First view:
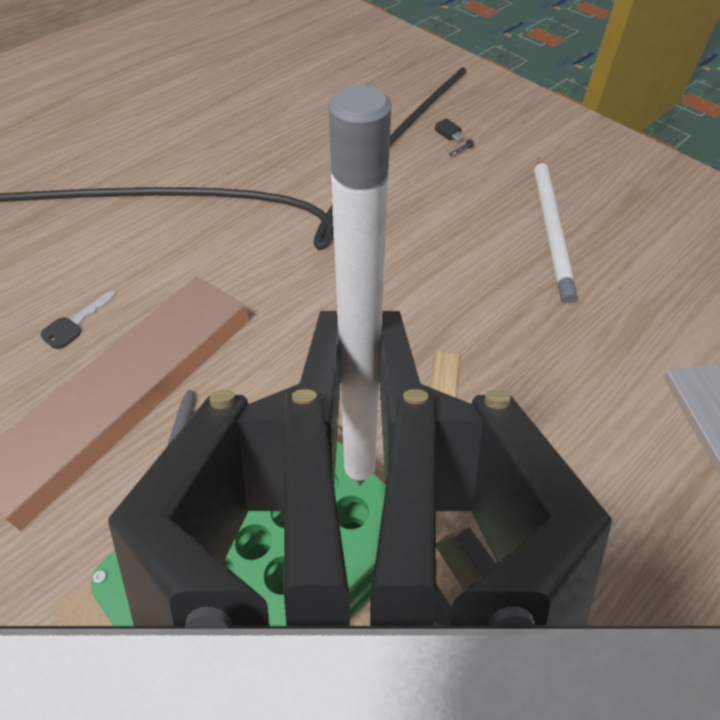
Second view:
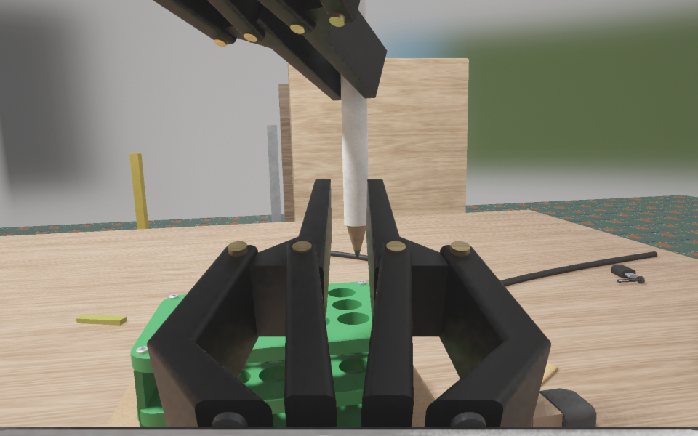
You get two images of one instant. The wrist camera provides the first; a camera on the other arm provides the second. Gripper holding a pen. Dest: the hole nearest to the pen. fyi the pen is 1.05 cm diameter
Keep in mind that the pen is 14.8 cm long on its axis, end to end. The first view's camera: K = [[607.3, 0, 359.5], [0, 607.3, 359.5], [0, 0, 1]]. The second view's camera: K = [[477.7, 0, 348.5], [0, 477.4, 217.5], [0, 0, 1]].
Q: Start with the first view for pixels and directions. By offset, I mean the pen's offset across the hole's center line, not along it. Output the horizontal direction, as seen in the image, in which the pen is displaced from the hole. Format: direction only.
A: right
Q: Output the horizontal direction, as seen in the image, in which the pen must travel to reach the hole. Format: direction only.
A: left
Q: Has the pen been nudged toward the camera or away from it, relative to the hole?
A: Toward it
